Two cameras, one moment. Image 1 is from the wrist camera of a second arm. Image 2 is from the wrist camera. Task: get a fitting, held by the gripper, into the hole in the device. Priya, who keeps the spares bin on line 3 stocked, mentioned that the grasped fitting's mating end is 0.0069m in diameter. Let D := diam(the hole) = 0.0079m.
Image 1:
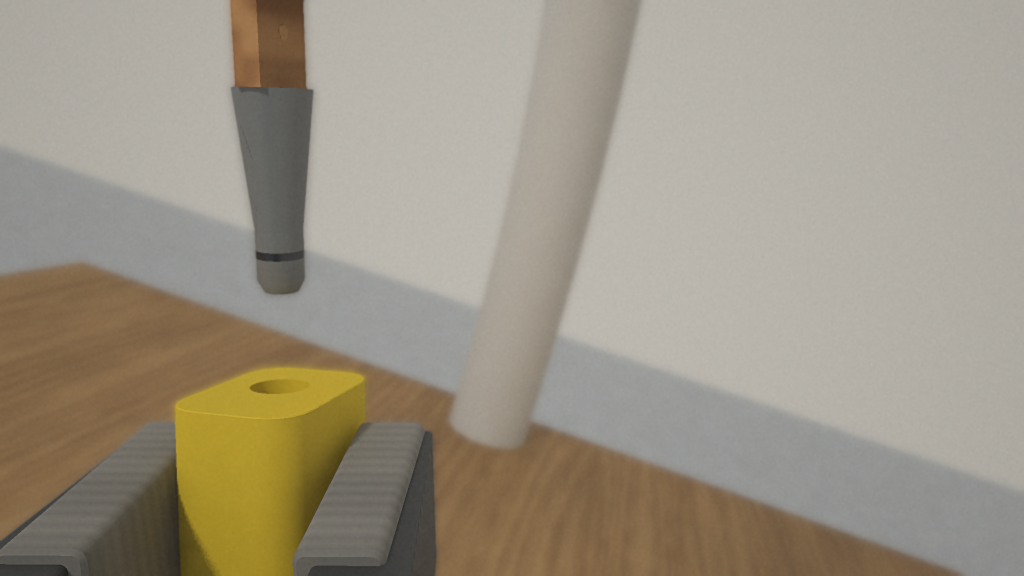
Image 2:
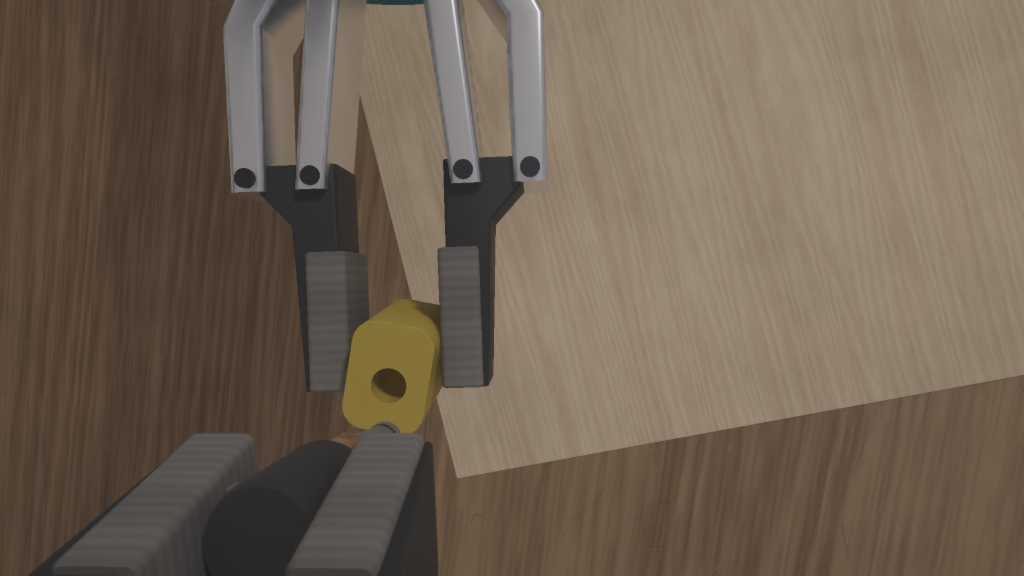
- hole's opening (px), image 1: (279, 386)
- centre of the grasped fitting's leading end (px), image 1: (281, 290)
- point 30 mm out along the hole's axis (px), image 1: (276, 165)
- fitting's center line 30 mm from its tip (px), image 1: (272, 76)
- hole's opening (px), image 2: (388, 385)
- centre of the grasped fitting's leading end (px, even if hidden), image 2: (387, 436)
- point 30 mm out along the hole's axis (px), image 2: (352, 428)
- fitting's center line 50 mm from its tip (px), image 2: (302, 507)
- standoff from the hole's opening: 12.2 mm
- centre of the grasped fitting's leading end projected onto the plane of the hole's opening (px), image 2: (399, 418)
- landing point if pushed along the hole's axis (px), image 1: (283, 372)

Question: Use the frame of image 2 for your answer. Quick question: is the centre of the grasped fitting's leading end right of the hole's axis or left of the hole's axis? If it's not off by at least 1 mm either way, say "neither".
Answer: right

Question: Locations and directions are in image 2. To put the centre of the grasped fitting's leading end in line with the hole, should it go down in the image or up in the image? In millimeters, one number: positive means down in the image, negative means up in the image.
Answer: -7.5

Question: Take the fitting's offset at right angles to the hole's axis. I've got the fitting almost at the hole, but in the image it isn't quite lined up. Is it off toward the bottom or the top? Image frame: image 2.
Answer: bottom

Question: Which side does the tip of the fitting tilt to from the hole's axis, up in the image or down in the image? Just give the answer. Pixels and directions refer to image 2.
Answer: down

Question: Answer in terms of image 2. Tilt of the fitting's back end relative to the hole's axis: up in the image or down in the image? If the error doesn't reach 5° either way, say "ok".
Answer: up

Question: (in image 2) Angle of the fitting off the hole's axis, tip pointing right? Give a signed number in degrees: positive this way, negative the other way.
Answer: 1

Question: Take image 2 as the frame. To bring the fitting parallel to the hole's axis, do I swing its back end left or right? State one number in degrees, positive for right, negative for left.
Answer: 1

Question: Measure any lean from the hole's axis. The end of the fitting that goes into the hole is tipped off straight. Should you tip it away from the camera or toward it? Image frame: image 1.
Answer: toward
